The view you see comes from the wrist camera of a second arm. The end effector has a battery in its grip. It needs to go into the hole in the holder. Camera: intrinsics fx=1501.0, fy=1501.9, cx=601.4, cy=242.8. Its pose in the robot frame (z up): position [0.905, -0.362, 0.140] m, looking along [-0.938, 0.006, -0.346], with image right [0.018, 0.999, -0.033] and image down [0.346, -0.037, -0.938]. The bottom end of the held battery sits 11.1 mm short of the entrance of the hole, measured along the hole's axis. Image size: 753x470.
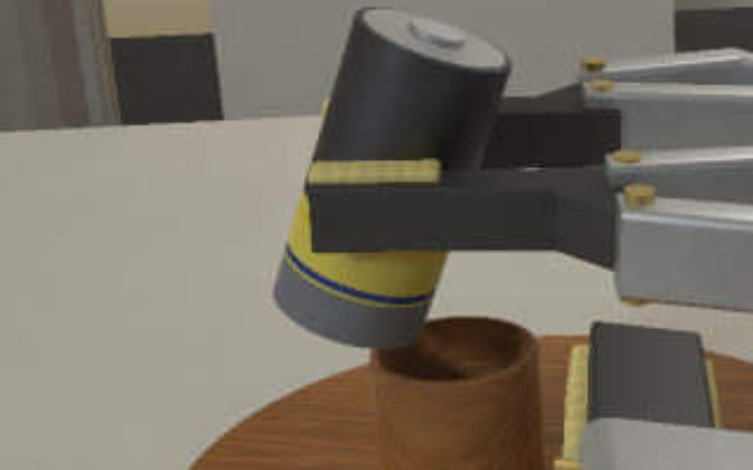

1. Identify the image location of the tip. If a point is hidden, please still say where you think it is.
[347, 311]
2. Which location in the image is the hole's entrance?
[454, 348]
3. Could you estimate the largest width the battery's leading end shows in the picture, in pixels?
154
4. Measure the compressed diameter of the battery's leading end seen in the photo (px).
66
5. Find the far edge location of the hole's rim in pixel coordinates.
[449, 318]
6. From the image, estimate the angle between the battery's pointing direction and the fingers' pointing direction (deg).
72
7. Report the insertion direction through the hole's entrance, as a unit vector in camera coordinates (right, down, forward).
[0.03, 0.94, 0.35]
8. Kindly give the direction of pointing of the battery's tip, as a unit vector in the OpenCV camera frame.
[-0.33, 0.88, 0.34]
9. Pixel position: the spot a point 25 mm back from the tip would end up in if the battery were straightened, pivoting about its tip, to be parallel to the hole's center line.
[333, 170]
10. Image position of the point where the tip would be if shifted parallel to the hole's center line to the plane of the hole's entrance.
[353, 370]
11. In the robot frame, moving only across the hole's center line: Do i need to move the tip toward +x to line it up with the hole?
no
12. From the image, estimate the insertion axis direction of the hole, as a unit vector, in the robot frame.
[0.00, 0.00, -1.00]
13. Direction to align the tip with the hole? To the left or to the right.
right
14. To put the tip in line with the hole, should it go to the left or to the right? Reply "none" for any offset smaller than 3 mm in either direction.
right
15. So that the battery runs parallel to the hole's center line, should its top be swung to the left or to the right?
left
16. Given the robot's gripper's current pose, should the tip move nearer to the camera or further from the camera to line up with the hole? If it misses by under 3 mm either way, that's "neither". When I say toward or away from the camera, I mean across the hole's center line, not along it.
further
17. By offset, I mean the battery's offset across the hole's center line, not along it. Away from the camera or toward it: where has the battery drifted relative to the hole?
Toward it
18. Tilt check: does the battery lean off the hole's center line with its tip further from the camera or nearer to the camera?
further
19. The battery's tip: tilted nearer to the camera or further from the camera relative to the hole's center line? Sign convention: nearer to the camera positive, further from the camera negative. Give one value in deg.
-4
